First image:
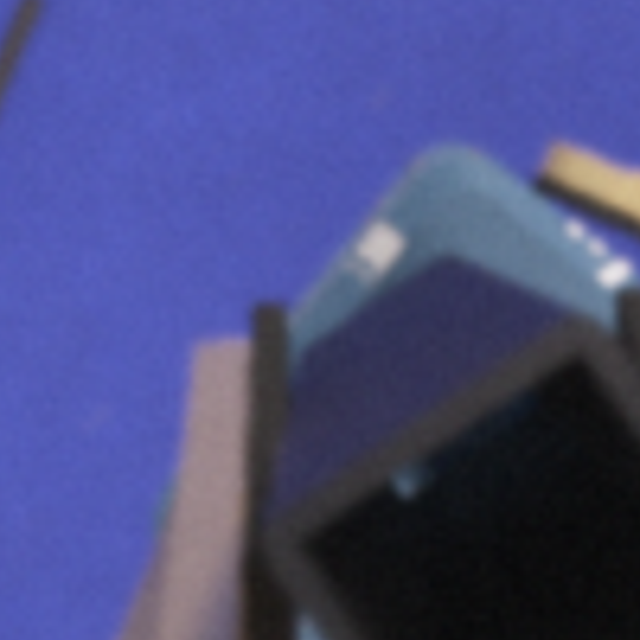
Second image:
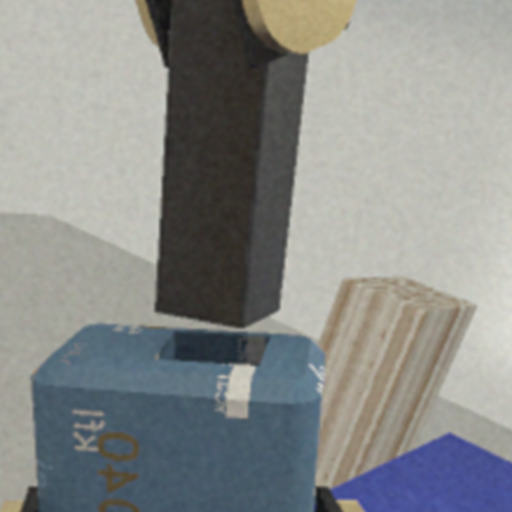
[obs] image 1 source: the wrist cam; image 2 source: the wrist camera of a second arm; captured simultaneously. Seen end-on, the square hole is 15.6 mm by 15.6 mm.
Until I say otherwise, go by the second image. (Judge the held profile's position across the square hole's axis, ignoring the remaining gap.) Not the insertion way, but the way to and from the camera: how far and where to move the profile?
2.3 mm closer to the camera
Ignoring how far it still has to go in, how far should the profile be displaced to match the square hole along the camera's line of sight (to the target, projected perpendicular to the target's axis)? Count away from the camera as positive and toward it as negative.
-2.3 mm
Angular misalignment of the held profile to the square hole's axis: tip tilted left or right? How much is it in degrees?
3° left
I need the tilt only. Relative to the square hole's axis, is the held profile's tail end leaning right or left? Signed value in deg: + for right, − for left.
3
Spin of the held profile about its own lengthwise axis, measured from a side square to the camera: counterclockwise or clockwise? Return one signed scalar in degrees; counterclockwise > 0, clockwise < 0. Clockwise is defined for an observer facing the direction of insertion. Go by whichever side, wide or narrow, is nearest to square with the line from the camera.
-25
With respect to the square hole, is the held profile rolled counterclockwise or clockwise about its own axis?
Clockwise
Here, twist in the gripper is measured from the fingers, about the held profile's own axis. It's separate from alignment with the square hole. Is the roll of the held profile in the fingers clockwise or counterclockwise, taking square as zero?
Counterclockwise
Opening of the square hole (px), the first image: (447, 392)
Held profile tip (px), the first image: (426, 381)
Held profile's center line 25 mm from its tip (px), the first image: (443, 413)
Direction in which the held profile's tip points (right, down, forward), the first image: [0.00, 0.03, 1.00]
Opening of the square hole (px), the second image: (214, 347)
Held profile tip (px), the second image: (218, 310)
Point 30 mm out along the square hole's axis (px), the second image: (219, 140)
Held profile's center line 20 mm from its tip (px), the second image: (229, 175)
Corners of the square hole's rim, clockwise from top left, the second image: (174, 331), (270, 336), (260, 366), (153, 359)
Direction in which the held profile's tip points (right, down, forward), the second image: [-0.05, 0.93, 0.36]
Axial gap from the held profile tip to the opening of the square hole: 5.2 mm
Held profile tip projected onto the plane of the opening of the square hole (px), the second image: (217, 343)
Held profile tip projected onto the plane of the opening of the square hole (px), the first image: (425, 372)
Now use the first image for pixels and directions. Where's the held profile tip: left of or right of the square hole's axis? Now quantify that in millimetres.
1.8 mm left
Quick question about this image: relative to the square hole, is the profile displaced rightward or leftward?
It's displaced leftward.
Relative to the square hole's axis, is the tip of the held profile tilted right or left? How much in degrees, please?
1° left
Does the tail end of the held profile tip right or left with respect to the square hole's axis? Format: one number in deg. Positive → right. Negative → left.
1
